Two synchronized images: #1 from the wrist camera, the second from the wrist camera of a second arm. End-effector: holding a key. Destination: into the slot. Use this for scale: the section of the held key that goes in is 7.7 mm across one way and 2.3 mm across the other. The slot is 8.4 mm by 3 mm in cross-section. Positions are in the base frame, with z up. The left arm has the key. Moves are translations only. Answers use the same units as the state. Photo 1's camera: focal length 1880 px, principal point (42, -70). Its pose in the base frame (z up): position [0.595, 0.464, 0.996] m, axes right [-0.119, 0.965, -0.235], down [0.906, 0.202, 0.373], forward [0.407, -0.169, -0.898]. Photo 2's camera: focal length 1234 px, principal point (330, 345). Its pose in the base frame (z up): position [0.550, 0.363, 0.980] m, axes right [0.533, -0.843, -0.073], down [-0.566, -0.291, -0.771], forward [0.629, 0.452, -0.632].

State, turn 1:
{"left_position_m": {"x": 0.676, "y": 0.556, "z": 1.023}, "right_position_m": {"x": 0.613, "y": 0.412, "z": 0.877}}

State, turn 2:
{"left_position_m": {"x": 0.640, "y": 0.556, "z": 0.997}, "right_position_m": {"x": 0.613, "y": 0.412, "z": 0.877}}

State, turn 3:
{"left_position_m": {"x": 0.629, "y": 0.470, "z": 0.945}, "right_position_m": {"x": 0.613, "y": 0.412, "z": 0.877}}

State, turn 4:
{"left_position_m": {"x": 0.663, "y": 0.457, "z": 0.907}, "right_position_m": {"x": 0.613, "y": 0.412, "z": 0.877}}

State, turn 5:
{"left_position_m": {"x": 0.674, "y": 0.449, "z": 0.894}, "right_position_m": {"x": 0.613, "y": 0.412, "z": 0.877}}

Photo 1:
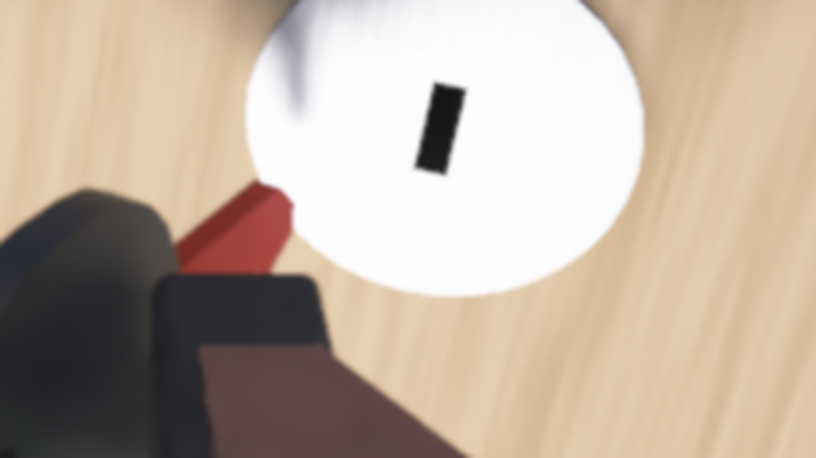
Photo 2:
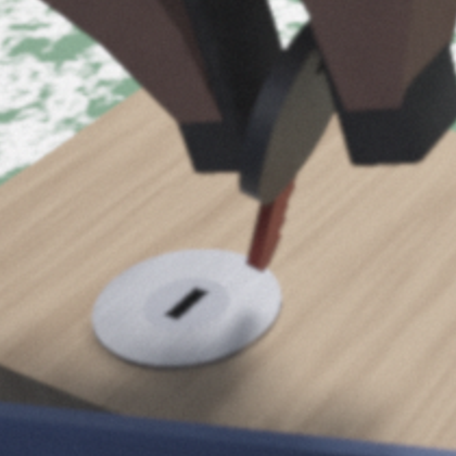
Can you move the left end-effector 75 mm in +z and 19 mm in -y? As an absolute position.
{"x": 0.674, "y": 0.430, "z": 0.969}
